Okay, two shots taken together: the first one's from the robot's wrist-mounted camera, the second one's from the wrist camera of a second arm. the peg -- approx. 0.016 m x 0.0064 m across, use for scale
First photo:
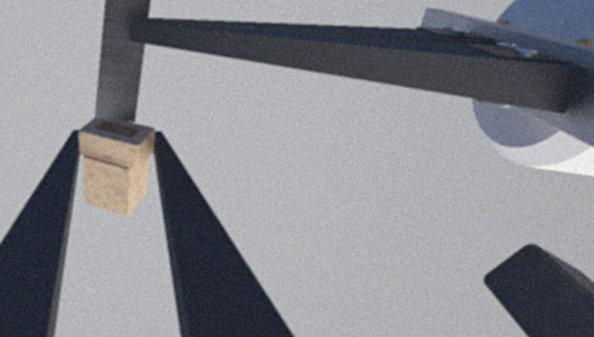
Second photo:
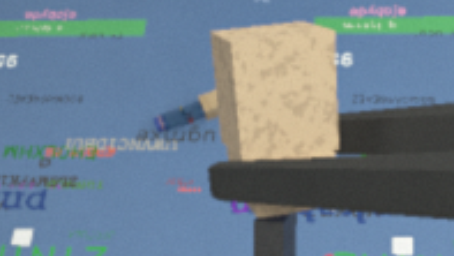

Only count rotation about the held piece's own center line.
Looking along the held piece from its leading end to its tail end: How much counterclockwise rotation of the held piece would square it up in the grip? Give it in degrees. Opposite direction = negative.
27
